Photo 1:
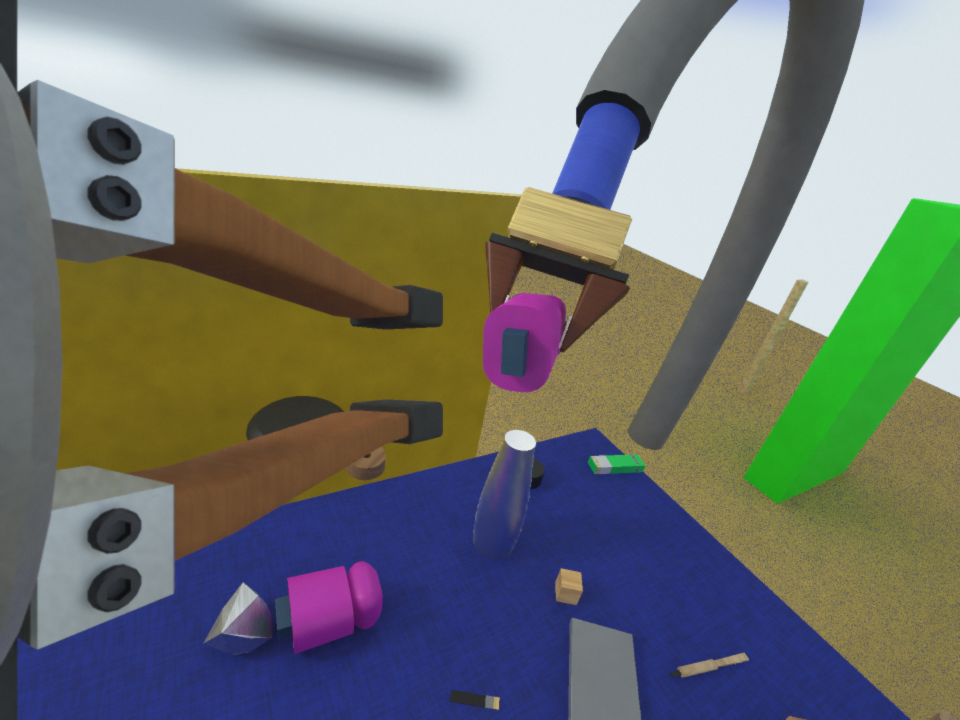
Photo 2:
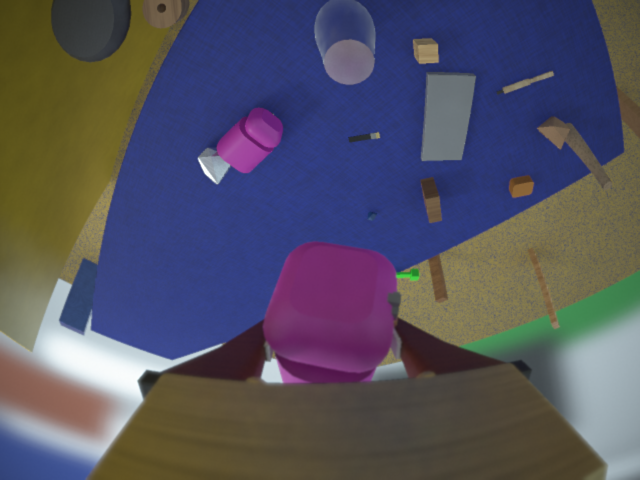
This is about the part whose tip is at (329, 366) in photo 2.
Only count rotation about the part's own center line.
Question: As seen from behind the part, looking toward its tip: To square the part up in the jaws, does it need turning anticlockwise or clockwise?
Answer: anticlockwise

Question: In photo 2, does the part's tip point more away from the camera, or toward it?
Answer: away

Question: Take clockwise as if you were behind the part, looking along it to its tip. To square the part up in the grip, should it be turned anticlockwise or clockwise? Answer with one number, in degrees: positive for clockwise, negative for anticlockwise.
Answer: -13

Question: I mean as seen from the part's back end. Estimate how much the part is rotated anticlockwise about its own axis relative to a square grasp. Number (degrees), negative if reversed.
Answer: -13
